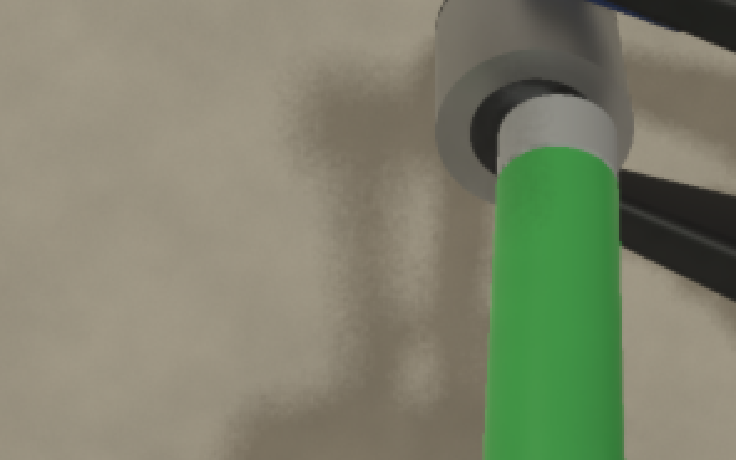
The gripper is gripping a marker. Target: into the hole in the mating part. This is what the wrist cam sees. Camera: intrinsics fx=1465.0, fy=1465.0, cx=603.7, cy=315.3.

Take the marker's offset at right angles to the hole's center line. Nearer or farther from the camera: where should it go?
farther

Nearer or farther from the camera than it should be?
nearer

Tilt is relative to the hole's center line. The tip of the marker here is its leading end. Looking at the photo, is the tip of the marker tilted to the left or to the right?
To the right.

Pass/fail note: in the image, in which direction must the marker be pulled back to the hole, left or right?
Left

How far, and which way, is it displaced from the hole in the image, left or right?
3 mm right

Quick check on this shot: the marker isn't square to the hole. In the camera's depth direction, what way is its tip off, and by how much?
Toward the camera, 7°

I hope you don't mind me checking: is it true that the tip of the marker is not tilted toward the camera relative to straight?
No
